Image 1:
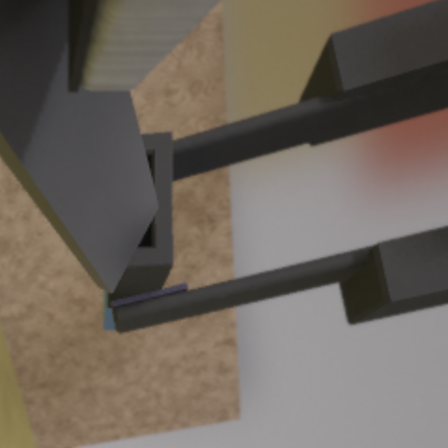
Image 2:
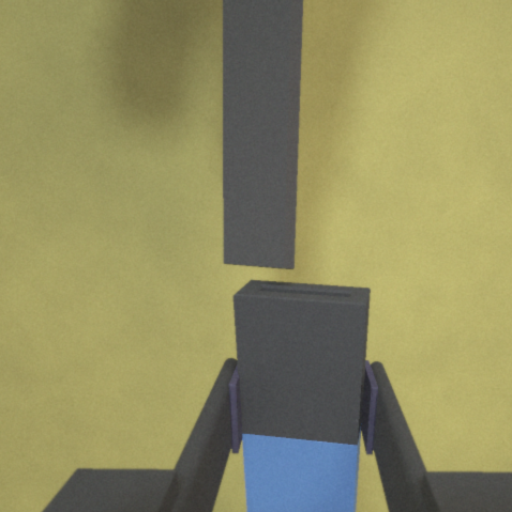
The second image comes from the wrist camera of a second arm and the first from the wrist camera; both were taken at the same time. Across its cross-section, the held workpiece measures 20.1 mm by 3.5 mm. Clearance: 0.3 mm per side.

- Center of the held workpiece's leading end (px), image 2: (257, 266)
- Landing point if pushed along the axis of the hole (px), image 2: (258, 283)
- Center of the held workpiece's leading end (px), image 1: (128, 248)
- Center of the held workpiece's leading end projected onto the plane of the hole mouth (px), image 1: (126, 254)
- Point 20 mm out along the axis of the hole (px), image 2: (304, 198)
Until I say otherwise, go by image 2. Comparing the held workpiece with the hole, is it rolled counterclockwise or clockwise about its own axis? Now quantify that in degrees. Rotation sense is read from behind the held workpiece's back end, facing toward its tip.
Clockwise, 30 degrees
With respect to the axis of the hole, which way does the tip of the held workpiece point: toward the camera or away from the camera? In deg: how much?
Toward, 12 degrees
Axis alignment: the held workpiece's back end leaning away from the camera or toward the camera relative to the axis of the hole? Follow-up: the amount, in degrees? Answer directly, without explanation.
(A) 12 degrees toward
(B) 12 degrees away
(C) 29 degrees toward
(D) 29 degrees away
B
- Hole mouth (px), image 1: (142, 199)
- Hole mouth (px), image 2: (304, 290)
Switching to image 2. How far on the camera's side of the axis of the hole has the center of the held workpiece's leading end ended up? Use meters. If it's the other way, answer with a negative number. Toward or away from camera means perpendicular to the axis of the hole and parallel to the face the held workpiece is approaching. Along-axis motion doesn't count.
-0.006
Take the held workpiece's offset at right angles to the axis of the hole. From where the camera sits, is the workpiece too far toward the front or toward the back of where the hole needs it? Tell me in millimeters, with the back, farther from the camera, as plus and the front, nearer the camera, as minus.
+6 mm
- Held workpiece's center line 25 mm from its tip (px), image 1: (107, 202)
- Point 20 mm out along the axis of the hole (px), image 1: (153, 154)
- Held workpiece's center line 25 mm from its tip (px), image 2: (259, 151)
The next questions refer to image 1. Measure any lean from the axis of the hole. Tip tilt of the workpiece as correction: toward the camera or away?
As correction, the tip should be tilted 3° toward the camera.
